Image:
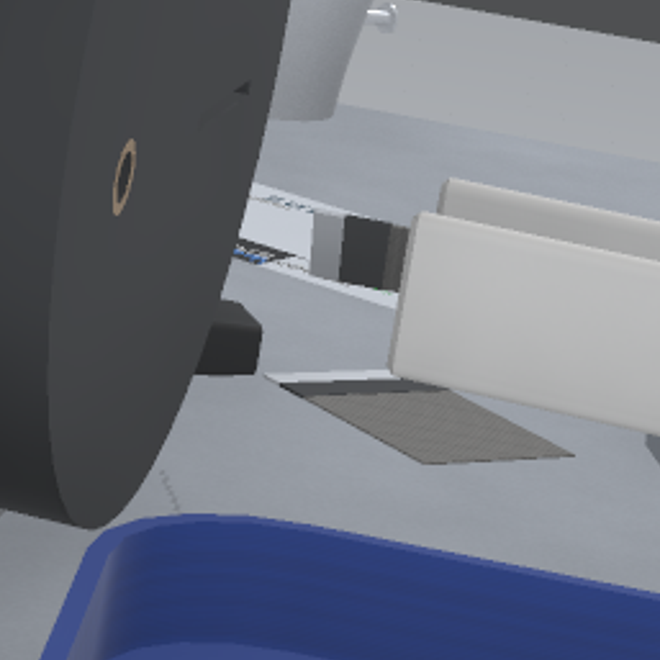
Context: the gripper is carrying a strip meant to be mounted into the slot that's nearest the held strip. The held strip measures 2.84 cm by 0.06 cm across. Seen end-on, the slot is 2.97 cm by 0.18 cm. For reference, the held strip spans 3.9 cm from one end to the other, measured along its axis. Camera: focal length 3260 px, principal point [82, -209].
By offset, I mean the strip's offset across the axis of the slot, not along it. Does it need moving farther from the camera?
No.
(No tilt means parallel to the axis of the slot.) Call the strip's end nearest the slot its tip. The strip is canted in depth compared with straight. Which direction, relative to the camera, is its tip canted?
Toward the camera
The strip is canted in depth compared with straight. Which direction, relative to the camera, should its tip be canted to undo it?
Away from the camera
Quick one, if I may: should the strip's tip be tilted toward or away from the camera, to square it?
Away
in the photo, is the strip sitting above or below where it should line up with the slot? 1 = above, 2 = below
2
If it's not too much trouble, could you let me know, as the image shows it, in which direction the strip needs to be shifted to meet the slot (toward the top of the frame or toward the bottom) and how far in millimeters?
Toward the top of the frame, 15.2 mm
